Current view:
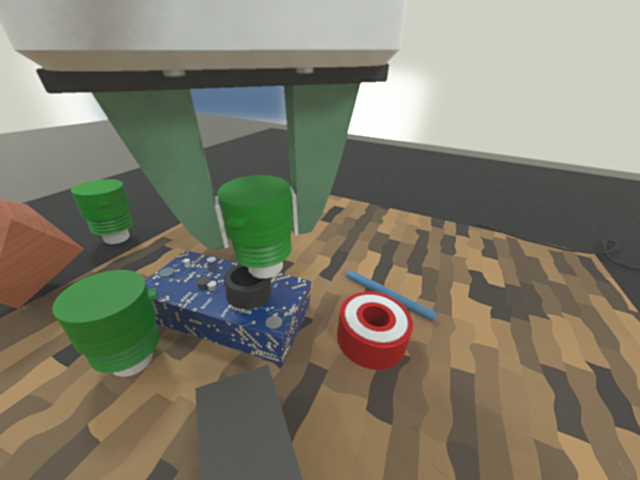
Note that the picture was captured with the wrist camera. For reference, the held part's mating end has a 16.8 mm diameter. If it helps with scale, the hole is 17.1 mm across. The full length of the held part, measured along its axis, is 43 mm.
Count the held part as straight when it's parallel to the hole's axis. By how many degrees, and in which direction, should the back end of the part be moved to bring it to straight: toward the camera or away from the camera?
3°, away from the camera

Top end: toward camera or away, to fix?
away

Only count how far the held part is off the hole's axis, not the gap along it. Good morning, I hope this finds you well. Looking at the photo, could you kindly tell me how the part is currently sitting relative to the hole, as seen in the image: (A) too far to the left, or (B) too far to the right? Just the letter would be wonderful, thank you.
B

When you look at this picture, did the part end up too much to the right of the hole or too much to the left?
right

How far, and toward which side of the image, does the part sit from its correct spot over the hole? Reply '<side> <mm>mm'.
right 9.2mm

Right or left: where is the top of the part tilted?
left

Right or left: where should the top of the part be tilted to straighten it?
right

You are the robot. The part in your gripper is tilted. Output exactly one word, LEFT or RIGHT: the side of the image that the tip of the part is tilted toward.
RIGHT
